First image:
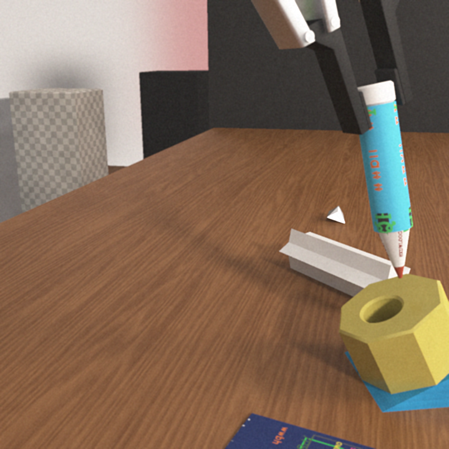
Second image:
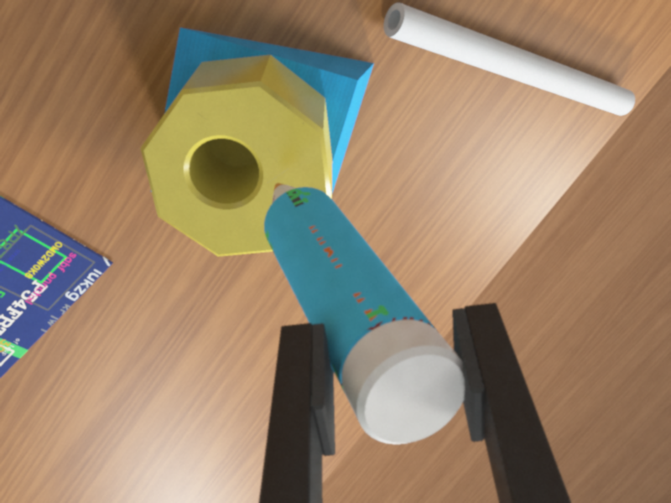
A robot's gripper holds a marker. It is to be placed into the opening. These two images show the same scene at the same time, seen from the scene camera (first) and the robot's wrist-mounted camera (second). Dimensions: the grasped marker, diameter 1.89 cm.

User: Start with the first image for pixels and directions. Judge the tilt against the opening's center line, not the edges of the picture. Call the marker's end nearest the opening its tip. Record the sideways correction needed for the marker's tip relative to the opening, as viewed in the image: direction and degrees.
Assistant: Right, 14°
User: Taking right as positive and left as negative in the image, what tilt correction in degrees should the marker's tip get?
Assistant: 14°
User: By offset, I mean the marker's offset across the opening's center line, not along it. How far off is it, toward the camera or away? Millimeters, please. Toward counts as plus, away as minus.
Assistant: -7.2 mm
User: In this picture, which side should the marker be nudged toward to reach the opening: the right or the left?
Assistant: It should be nudged toward the left.
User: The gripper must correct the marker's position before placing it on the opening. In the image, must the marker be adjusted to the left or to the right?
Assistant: To the left
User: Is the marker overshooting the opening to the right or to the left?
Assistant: right
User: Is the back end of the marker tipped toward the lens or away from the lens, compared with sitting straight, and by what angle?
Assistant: Away from the lens, 10°
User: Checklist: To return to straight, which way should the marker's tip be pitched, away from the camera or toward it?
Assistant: The tip should be pitched 10° away from the camera.
